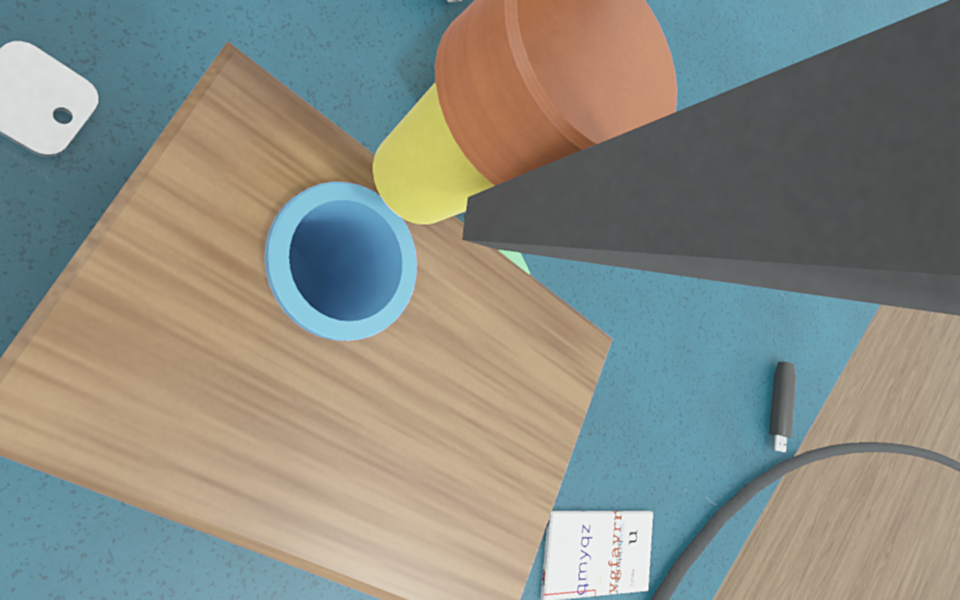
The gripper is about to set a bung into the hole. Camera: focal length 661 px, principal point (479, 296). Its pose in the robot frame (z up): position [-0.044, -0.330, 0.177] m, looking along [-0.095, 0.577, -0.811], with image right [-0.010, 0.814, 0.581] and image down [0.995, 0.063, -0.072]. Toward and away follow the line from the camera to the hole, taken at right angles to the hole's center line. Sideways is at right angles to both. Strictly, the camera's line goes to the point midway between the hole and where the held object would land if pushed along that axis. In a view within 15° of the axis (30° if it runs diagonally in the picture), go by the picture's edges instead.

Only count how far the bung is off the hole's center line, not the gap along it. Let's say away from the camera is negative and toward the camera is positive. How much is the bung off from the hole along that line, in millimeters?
-15 mm
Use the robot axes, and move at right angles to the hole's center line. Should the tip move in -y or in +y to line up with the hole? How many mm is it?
-y, 9 mm
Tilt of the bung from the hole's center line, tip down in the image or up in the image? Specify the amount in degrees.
down, 7 deg
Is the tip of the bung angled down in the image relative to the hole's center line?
yes
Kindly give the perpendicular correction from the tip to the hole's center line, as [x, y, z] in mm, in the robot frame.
[14.6, -9.2, 0.0]
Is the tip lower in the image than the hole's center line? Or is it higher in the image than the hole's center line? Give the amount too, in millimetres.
higher, 9 mm
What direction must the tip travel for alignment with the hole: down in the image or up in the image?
down
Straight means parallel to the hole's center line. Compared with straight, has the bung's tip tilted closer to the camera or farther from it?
Closer to the camera.
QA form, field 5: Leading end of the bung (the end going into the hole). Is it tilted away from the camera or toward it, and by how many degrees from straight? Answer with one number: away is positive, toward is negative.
-3°
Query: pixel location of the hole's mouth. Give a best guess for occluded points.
(348, 260)
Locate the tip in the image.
(416, 178)
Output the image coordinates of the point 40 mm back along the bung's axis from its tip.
(573, 69)
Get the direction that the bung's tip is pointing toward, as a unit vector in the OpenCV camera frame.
[-0.57, 0.20, 0.79]
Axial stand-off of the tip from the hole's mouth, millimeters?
7 mm
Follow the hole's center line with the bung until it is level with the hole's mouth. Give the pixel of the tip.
(397, 186)
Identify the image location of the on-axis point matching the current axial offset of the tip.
(365, 255)
